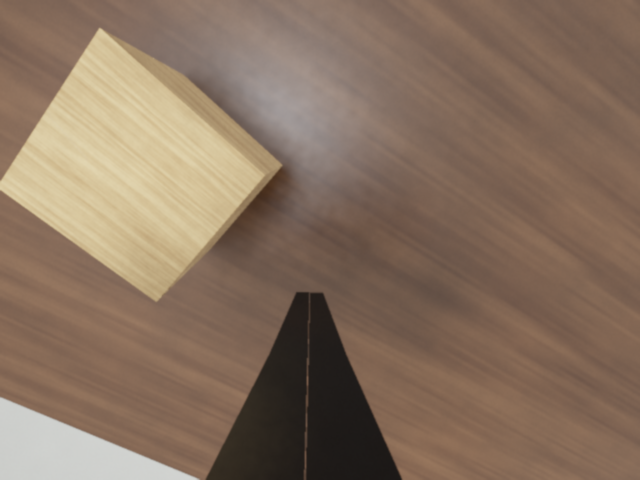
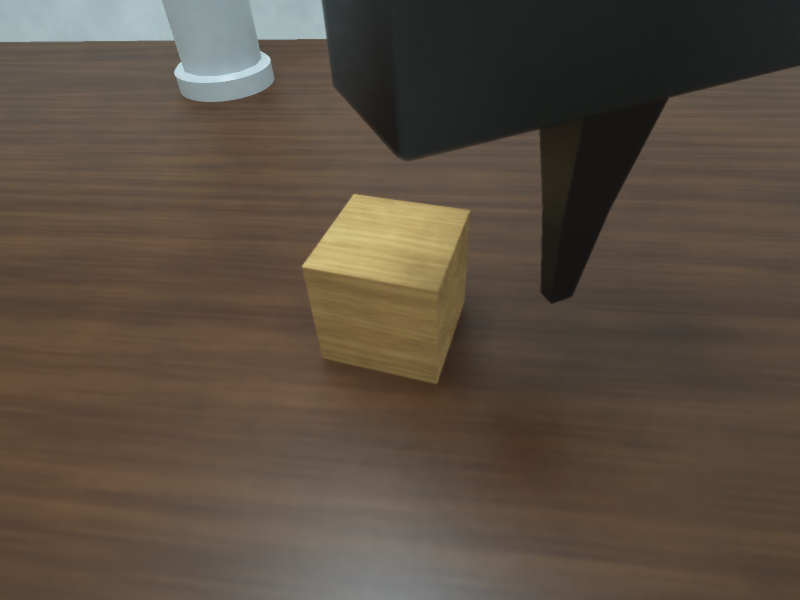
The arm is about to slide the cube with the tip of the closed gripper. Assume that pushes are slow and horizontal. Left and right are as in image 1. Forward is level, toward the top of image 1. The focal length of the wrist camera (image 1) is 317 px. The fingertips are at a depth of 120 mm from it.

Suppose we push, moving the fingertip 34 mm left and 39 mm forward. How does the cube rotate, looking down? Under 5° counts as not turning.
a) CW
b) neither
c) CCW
c

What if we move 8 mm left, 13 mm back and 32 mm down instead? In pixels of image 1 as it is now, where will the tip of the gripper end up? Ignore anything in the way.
(294, 293)

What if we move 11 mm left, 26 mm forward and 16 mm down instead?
(282, 223)

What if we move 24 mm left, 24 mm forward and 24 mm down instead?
(253, 222)

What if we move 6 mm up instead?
(309, 306)

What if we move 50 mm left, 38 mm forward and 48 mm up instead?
(52, 237)
